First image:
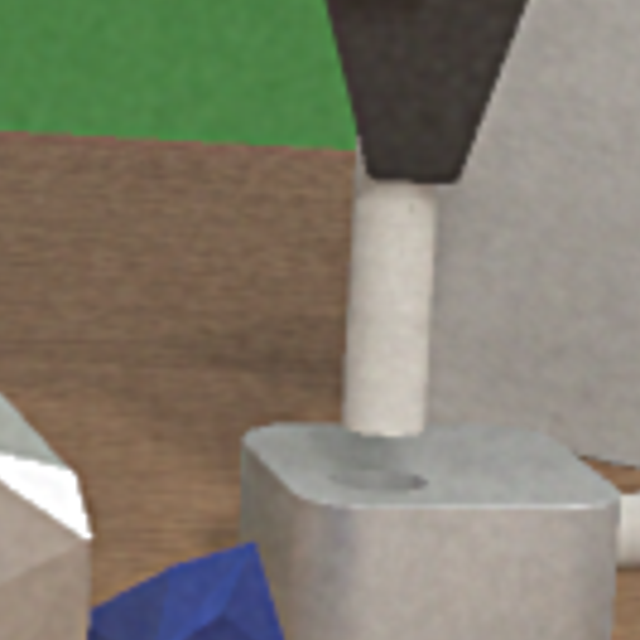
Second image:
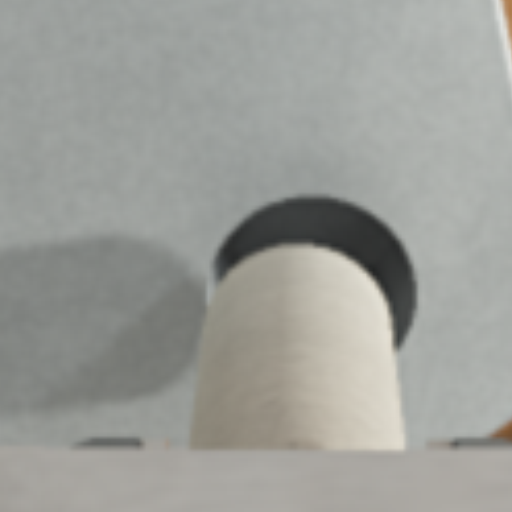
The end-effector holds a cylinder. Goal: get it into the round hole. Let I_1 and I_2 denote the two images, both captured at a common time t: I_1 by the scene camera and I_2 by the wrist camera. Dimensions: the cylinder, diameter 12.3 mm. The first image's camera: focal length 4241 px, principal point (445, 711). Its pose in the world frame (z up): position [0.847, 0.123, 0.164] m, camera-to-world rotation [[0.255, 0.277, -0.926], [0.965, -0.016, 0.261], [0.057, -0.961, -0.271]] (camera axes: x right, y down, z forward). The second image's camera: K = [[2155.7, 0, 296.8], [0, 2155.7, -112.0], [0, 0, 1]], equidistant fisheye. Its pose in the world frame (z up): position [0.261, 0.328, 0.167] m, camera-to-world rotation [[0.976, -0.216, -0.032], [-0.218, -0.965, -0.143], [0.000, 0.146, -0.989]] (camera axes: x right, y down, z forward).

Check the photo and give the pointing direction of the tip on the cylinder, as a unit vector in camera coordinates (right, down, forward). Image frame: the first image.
[-0.06, 0.96, 0.27]
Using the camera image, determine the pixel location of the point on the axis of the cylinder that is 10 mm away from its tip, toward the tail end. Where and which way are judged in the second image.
(297, 389)
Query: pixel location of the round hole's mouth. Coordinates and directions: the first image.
(379, 480)
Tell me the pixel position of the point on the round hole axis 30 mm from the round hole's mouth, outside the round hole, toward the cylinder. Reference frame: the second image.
(315, 471)
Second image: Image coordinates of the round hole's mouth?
(312, 296)
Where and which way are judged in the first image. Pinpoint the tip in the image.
(383, 426)
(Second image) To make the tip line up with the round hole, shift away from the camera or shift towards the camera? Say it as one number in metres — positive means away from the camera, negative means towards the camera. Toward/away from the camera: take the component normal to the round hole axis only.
0.0002
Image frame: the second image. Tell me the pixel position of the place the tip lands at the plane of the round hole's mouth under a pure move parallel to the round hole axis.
(297, 294)
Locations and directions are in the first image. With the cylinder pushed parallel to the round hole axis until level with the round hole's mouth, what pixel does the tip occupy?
(380, 478)
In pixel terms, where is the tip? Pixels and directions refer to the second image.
(297, 333)
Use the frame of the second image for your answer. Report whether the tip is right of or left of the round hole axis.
left
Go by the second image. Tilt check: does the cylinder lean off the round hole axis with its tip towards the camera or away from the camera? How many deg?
0.0°
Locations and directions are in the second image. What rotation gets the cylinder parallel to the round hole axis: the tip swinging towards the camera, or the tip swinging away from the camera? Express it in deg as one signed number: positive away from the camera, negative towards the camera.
0.0
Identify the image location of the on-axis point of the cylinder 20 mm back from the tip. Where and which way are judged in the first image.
(390, 292)
